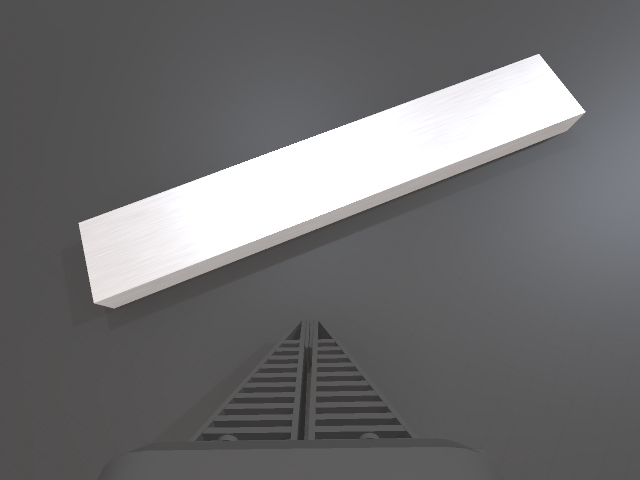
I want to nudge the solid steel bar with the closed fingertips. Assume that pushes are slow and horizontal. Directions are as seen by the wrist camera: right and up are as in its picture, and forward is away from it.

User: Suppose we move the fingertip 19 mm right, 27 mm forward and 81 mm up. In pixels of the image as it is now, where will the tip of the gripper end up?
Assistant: [351, 150]

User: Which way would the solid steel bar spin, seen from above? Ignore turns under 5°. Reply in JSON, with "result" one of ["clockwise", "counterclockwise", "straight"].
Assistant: {"result": "straight"}

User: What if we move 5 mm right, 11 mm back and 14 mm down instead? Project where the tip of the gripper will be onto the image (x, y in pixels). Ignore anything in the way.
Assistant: [322, 376]

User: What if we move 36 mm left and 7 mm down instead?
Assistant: [222, 350]
